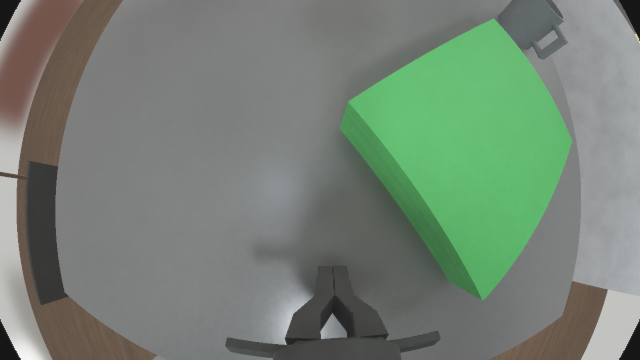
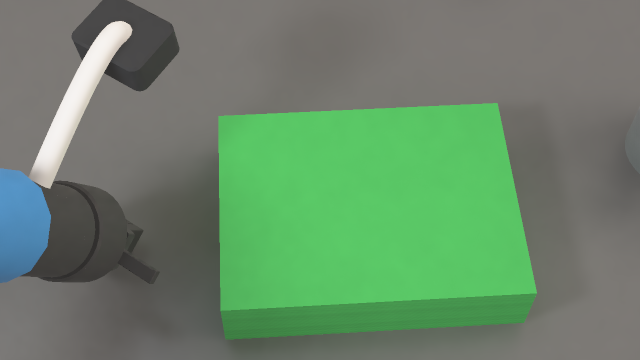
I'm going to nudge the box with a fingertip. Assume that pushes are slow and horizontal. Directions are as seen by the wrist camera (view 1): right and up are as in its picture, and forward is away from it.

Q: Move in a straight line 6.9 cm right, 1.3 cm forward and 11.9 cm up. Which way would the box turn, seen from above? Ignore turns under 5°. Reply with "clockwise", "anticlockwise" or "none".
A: clockwise
